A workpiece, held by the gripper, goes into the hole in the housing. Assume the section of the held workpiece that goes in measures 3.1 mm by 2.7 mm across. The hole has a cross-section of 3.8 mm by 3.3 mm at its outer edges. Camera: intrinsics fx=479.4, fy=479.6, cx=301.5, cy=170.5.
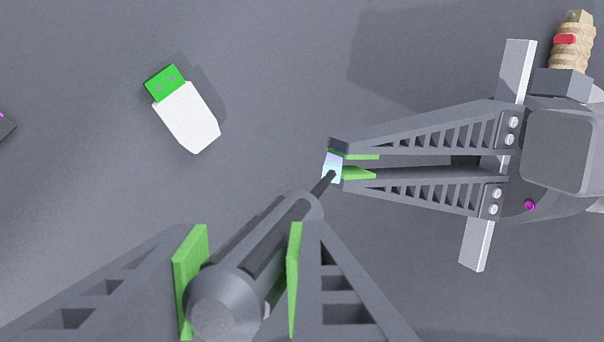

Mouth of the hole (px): x=331, y=174
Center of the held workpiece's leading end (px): x=332, y=173
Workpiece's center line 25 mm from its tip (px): x=316, y=192
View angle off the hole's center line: 13°
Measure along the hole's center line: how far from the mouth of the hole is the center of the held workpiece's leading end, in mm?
Hard to tell from nearly end-on: probably 0 to 17 mm. A side view would settle it.
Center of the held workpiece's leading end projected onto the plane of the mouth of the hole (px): x=332, y=169
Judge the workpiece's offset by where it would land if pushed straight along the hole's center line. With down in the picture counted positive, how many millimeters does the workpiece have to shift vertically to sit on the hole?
1.7 mm
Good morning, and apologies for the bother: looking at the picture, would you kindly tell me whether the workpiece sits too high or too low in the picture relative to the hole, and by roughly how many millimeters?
Too high, by 1.7 mm
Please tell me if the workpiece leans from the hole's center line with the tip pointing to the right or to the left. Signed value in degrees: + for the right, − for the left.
8
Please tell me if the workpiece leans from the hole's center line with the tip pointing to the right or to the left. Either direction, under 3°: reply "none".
Right
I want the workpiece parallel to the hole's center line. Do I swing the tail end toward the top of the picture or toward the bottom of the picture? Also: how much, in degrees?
0°
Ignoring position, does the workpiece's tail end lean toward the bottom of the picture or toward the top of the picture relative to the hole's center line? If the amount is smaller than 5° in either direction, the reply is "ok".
ok
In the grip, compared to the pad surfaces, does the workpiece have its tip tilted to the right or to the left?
Right
